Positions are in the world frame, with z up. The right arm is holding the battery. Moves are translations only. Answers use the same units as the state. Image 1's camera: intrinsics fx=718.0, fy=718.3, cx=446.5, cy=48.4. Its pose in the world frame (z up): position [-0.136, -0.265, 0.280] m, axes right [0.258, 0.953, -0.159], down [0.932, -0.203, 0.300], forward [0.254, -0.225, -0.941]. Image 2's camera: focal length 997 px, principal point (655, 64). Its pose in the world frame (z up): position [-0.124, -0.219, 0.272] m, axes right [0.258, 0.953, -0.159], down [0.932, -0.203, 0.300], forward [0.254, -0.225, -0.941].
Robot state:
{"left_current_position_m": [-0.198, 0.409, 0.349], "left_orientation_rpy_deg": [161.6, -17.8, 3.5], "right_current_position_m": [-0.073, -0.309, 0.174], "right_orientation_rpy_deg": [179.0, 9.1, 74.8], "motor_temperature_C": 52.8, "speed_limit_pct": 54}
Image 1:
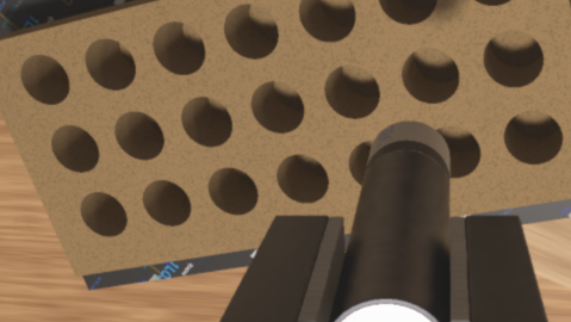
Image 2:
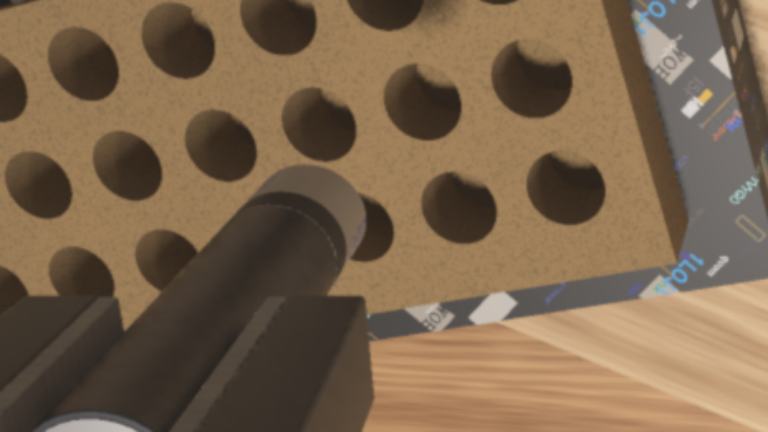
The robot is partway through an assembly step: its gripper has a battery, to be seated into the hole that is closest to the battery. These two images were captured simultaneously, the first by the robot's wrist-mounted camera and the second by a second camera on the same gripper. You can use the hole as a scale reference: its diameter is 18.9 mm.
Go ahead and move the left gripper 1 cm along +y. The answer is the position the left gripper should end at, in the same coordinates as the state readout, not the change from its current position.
[-0.198, 0.419, 0.349]

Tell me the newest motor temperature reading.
52.8 C

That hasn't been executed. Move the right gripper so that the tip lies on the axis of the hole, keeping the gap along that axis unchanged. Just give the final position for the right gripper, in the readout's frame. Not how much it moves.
[-0.071, -0.317, 0.174]
